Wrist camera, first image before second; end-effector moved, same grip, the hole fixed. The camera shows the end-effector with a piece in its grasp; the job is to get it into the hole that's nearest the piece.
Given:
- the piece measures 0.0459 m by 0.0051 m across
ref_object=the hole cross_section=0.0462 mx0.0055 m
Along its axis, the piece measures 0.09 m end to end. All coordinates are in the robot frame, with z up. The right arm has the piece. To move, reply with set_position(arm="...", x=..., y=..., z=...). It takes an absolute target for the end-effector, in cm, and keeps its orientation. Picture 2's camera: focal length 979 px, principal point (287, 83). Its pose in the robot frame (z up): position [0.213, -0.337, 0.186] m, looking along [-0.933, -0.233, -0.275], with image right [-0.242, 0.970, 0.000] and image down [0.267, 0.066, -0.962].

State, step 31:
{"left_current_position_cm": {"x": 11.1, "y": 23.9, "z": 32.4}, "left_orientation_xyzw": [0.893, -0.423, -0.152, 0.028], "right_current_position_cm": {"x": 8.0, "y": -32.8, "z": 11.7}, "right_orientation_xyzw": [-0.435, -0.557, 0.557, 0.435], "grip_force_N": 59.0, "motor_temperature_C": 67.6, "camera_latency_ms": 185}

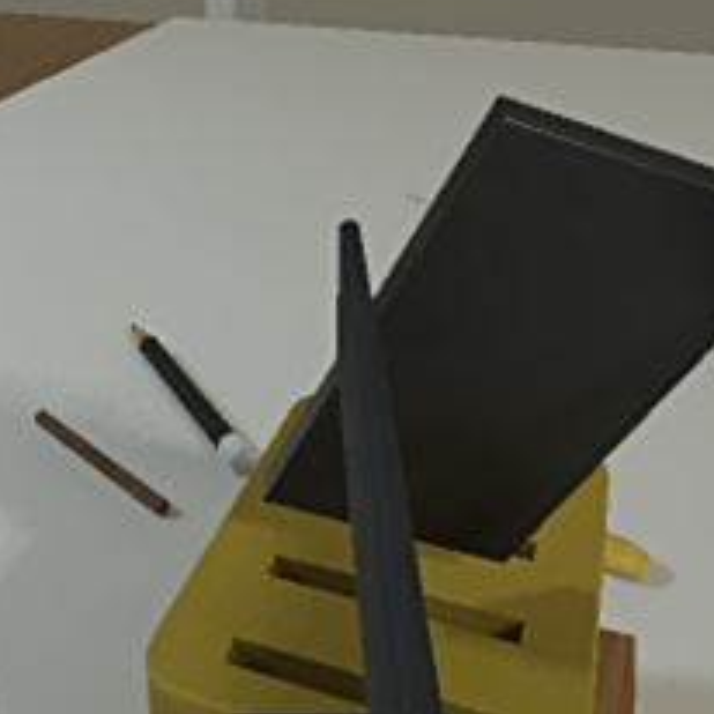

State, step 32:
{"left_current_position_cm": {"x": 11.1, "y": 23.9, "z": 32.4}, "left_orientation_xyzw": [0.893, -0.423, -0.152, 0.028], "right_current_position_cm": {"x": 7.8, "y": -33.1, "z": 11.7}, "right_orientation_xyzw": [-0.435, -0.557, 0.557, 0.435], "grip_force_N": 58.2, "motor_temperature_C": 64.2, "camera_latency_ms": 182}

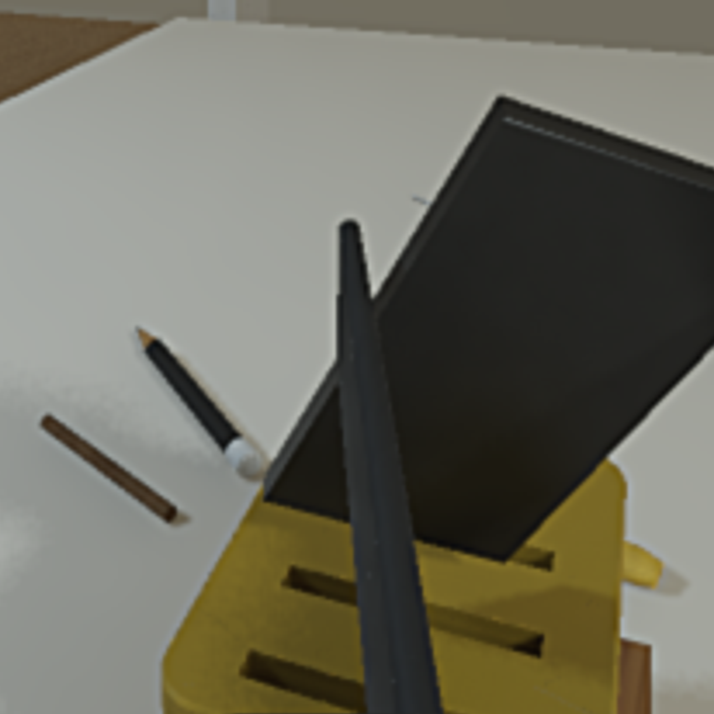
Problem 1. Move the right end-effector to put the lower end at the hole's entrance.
set_position(arm="right", x=8.0, y=-32.6, z=10.1)
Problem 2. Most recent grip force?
58.2 N
